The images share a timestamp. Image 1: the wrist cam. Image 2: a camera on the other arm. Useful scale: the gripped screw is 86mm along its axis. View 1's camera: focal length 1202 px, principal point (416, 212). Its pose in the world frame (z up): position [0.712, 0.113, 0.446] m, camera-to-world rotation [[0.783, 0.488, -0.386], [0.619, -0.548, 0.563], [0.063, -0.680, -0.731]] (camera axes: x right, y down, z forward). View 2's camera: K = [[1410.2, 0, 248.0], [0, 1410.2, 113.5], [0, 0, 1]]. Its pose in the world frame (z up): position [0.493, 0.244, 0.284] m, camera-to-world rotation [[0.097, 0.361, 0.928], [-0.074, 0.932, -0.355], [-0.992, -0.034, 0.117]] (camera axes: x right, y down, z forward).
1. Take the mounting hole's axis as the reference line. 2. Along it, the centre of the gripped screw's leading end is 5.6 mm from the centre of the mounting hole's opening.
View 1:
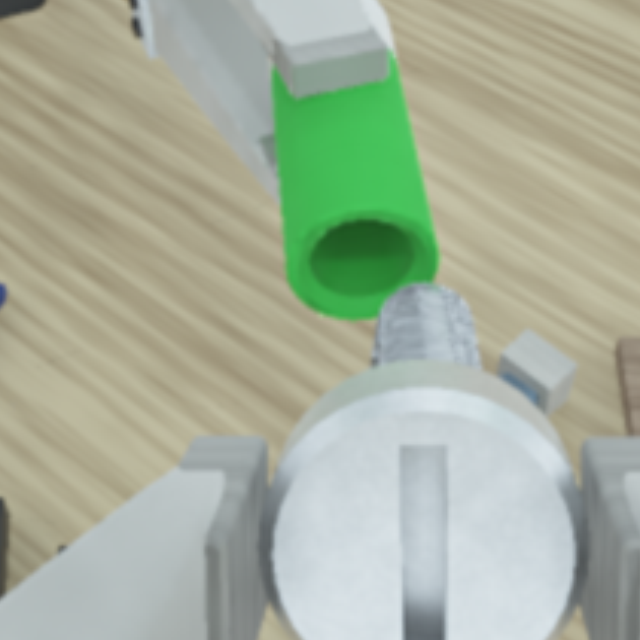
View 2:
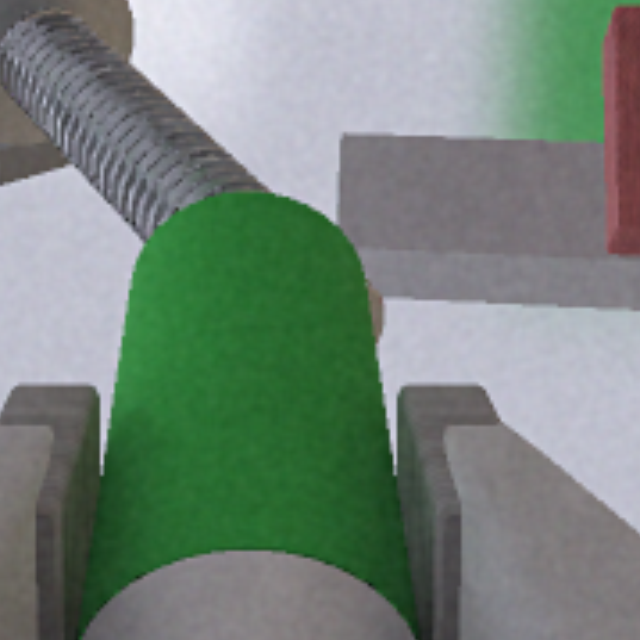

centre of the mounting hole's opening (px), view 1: (363, 267)
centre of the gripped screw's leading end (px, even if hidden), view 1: (424, 328)
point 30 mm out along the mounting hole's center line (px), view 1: (385, 413)
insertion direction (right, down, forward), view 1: [-0.14, -0.64, 0.75]
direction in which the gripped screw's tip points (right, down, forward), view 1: [0.01, -0.14, 0.99]
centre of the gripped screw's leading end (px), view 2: (331, 343)
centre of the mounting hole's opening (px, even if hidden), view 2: (248, 295)
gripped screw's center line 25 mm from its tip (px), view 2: (215, 226)
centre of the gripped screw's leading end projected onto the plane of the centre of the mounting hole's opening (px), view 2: (334, 371)
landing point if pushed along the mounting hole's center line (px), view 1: (419, 304)
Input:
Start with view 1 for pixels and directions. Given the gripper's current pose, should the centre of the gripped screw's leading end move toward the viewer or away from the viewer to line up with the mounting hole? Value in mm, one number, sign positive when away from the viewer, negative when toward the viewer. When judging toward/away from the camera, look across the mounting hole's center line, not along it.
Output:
-10.4
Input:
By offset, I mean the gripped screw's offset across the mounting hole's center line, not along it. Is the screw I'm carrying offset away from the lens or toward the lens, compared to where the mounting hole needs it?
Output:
It's offset away from the lens.
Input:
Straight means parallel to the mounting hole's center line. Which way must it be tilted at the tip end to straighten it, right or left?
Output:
left
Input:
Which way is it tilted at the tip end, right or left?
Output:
right
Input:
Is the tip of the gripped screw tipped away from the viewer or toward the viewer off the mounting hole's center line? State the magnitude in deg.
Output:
away, 33°
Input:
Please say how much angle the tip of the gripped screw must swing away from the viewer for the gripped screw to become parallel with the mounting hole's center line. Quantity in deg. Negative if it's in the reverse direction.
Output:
-33
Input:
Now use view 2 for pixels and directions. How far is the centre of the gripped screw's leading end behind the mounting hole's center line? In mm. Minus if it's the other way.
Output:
+9.8
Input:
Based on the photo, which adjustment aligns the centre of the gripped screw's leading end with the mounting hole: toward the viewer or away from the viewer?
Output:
toward
